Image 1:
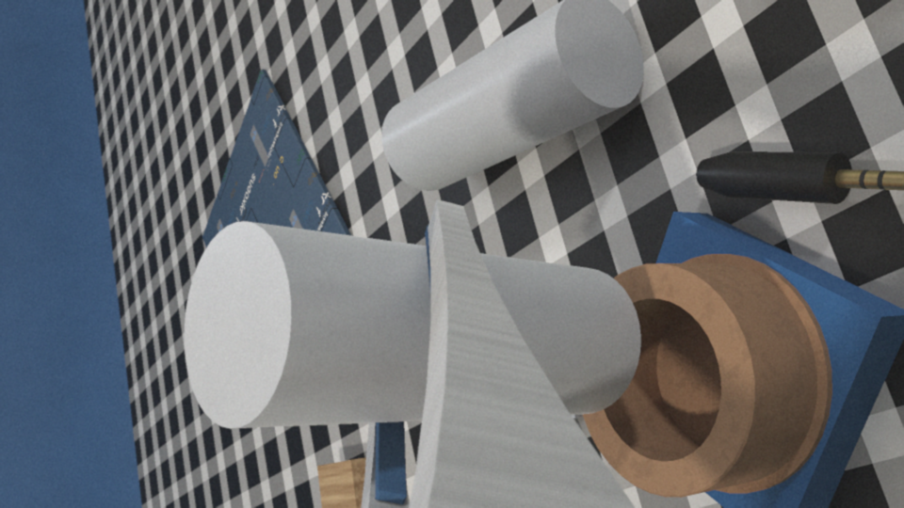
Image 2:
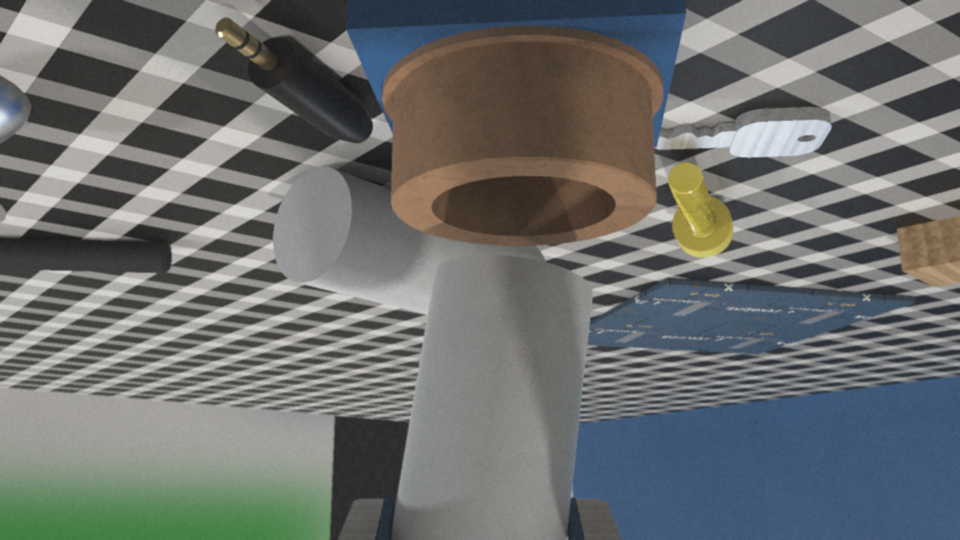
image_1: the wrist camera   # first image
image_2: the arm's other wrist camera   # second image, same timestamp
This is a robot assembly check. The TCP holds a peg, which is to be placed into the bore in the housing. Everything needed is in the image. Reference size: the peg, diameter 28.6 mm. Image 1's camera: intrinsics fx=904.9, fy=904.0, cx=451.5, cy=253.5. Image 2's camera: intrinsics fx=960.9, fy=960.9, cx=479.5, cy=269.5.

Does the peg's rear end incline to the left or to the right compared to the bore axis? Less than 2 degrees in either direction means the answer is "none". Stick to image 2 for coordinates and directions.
left
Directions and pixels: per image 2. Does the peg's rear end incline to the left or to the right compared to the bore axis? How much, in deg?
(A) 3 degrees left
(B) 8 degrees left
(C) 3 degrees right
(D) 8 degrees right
B
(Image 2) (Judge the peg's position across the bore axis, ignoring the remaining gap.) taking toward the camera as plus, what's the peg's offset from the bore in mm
-12 mm
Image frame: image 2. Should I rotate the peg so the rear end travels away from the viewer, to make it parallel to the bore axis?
yes
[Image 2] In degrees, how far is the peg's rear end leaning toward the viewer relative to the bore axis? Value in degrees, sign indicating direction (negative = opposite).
4
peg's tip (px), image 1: [579, 340]
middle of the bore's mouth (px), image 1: [654, 379]
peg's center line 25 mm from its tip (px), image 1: [491, 336]
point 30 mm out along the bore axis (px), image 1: [537, 392]
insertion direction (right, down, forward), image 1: [0.81, 0.01, 0.59]
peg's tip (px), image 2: [513, 283]
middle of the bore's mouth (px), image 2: [523, 208]
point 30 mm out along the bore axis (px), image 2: [525, 384]
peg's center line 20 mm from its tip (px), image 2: [498, 392]
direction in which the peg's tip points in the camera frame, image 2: [0.14, -0.93, 0.33]
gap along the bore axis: 10 mm
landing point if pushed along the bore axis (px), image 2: [512, 231]
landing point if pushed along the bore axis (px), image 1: [615, 337]
